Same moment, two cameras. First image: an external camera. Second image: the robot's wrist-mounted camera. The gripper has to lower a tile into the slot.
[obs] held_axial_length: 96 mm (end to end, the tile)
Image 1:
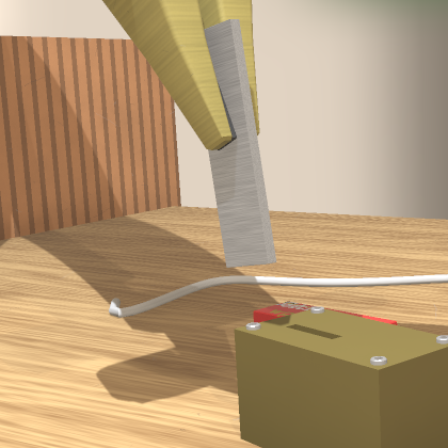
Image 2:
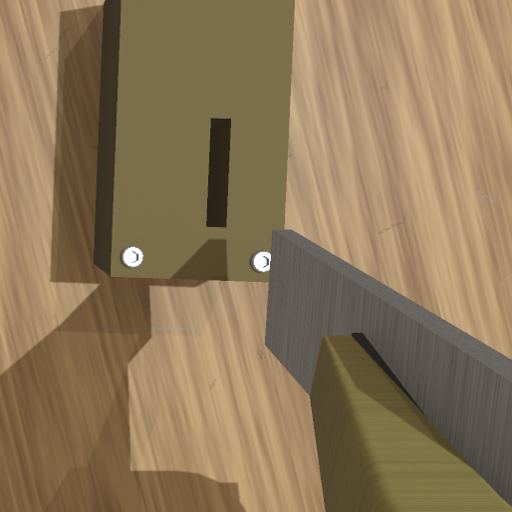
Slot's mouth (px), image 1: [313, 331]
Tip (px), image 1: [251, 265]
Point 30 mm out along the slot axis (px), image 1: [310, 256]
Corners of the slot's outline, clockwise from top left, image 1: [285, 326], [295, 324], [342, 336], [332, 339]
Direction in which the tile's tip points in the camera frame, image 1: [0.15, 0.99, 0.04]
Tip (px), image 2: [277, 287]
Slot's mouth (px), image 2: [218, 172]
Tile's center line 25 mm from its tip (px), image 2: [317, 322]
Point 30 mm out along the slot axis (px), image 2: [253, 167]
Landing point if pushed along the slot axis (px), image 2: [246, 277]
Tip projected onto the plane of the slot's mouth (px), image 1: [254, 324]

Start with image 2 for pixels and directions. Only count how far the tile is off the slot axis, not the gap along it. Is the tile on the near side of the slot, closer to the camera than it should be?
No

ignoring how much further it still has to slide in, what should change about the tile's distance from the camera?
make it closer

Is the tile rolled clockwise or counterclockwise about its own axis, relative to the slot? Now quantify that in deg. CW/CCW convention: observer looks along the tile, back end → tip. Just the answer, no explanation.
2 deg counterclockwise

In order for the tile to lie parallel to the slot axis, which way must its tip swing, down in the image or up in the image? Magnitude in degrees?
10 deg down

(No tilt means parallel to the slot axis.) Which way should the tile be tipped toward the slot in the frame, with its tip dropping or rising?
dropping
